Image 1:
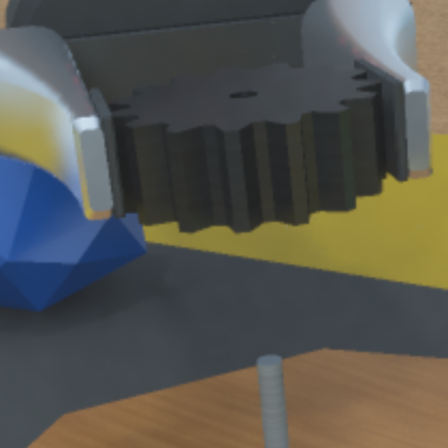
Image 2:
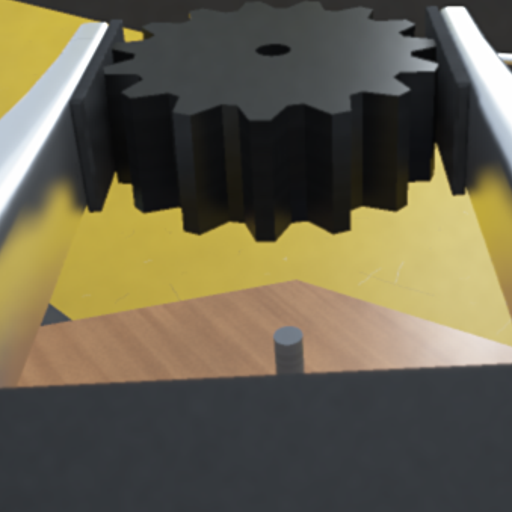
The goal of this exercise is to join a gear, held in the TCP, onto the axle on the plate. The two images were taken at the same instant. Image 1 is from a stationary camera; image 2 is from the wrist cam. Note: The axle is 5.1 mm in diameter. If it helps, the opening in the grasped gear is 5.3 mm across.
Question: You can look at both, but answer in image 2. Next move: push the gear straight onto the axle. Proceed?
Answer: Yes. It's lined up and straight, so guide it straight on.
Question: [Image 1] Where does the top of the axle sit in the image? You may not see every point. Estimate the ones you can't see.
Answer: (269, 360)
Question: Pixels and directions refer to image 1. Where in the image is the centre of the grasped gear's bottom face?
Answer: (254, 189)
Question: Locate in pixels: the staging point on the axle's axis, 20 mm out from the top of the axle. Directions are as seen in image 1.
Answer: (260, 264)
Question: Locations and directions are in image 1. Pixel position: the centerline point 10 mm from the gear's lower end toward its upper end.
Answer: (248, 136)
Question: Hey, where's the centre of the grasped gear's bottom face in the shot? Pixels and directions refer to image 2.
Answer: (277, 154)
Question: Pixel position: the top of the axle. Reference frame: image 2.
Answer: (288, 335)
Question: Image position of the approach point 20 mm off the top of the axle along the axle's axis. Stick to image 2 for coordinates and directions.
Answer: (282, 235)
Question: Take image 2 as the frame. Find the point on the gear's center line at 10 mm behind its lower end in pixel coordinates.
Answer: (275, 96)
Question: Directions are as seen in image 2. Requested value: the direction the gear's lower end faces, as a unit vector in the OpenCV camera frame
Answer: [0.02, 0.92, 0.38]
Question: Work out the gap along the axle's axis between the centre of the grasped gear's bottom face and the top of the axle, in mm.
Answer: 34.6 mm
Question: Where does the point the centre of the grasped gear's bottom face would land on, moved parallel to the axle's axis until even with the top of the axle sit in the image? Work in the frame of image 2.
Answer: (288, 335)
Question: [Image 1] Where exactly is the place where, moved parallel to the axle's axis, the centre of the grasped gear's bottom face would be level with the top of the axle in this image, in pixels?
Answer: (269, 360)
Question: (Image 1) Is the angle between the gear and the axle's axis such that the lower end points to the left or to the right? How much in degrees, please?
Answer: right, 1 degree
